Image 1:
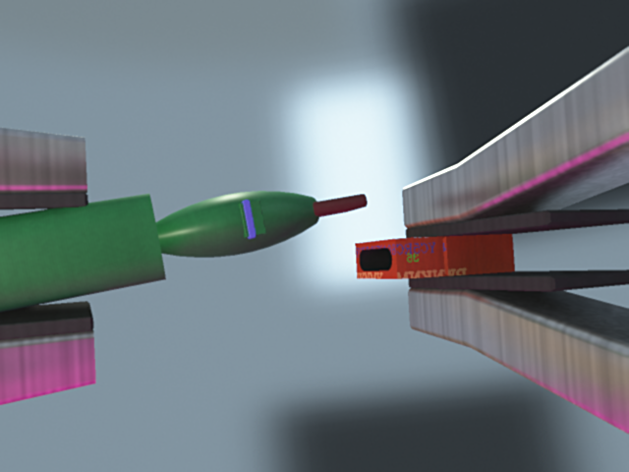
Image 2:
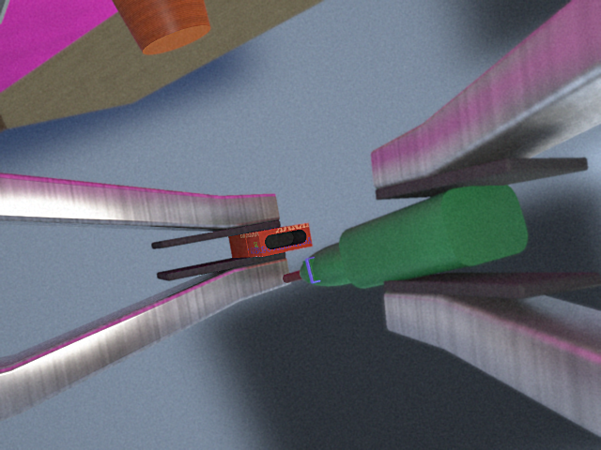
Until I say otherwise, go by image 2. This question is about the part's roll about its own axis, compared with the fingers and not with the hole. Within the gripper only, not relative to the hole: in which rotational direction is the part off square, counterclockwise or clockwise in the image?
Counterclockwise
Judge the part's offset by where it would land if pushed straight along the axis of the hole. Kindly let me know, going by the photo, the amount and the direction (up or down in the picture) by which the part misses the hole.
Down, 12 mm
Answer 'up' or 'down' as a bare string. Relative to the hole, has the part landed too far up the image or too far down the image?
down
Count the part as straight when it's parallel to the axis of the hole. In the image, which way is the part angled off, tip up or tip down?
Tip down
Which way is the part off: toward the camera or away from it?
Away from the camera, 3 mm.
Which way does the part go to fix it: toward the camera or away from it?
Toward the camera, 3 mm.
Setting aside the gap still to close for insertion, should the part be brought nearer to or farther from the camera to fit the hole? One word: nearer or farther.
nearer
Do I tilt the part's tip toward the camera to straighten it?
No.
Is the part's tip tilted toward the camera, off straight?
Yes.
